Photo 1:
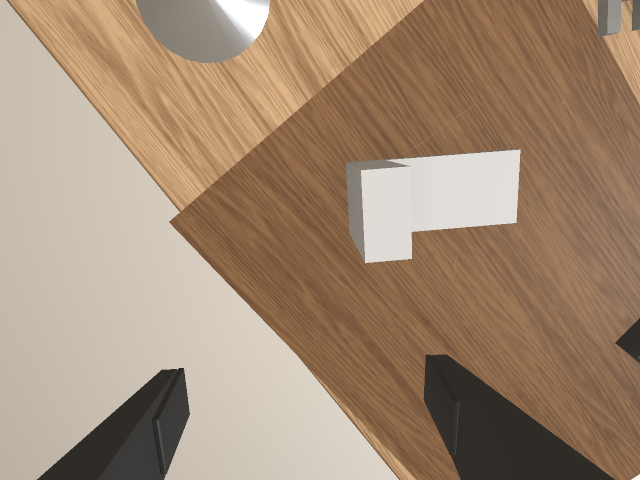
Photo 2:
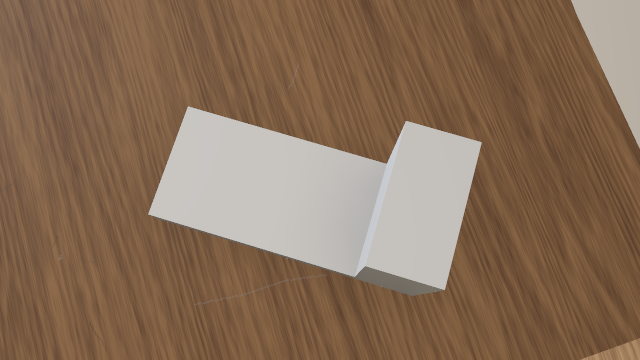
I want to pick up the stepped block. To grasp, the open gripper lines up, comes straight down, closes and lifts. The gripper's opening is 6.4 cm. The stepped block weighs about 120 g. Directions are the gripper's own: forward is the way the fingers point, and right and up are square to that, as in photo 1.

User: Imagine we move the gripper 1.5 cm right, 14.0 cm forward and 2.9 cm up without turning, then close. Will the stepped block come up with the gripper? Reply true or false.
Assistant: false

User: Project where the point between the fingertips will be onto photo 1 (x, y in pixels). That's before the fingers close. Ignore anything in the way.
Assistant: (325, 198)
